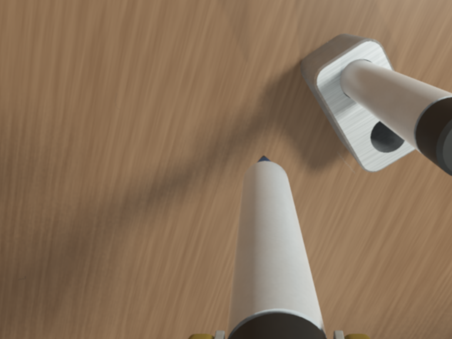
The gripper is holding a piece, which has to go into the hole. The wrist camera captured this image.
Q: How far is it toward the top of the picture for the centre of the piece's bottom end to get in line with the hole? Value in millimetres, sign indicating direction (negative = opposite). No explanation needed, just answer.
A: 8
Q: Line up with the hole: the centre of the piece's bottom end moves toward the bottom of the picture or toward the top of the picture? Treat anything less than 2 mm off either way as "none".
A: Up
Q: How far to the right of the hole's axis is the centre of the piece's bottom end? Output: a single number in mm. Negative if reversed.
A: -57
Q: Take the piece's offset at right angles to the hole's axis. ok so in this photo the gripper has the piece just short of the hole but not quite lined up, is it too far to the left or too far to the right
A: too far to the left
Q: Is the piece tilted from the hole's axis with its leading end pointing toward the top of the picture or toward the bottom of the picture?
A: Down
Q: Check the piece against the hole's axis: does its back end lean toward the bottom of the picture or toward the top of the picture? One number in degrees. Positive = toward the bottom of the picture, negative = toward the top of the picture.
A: -5
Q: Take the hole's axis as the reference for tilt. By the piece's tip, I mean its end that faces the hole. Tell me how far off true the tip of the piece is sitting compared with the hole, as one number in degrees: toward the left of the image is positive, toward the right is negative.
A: -2°
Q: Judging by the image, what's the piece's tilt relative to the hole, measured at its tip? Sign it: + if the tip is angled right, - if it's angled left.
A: 2°
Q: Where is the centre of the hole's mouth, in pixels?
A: (388, 135)
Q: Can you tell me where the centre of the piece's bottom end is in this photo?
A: (263, 157)
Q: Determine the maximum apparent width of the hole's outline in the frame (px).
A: 39 px
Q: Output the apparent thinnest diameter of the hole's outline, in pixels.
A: 33 px
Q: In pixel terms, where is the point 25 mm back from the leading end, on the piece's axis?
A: (264, 174)
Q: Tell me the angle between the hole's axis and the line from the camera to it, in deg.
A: 27°
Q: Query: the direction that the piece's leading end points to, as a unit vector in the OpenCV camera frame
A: [-0.06, -0.32, 0.95]
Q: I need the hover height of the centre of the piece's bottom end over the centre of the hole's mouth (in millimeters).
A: 3 mm
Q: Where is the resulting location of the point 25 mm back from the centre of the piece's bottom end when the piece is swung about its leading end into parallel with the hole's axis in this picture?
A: (267, 179)
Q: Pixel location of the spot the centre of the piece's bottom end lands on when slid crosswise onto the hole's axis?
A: (391, 137)
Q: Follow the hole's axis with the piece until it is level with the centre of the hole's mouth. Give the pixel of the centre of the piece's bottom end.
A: (263, 154)
